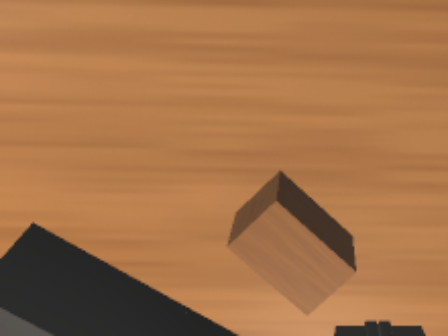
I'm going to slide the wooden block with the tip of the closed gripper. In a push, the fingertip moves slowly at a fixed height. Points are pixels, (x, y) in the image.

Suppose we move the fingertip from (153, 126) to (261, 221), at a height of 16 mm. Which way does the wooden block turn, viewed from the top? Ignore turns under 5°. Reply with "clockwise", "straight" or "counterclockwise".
straight
